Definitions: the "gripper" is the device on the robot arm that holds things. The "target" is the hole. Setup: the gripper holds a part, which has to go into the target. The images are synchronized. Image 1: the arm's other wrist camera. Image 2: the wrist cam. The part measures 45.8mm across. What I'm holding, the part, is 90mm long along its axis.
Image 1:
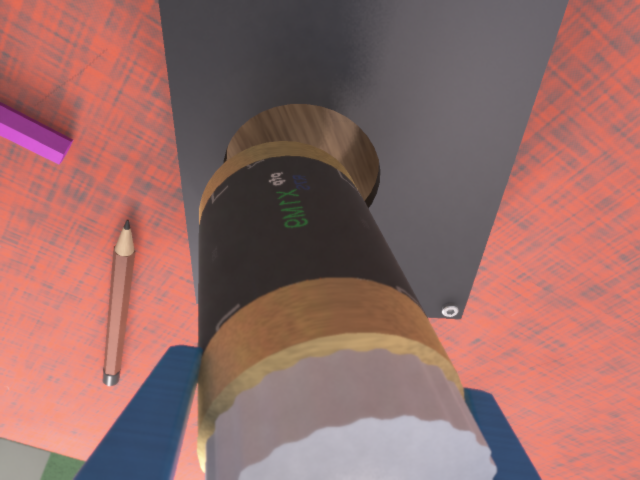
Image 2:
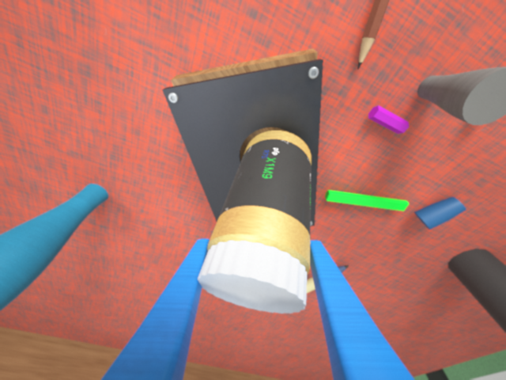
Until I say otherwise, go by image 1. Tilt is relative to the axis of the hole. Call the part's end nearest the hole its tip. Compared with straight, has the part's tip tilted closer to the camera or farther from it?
Farther from the camera.
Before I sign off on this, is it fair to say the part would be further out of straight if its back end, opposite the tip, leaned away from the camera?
No
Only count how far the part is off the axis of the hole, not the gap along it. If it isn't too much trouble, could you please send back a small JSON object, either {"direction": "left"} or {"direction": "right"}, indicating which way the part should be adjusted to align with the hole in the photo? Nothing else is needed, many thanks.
{"direction": "right"}
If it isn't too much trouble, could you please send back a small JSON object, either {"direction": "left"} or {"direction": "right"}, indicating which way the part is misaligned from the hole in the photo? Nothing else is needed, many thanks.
{"direction": "left"}
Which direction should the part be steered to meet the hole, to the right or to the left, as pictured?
It should be steered to the right.
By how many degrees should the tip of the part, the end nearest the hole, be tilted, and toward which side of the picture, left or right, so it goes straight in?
11° to the right
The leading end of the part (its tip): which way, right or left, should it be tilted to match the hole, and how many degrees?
Right, 11°
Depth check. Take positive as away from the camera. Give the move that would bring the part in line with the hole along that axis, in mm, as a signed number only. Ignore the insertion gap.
-5.4
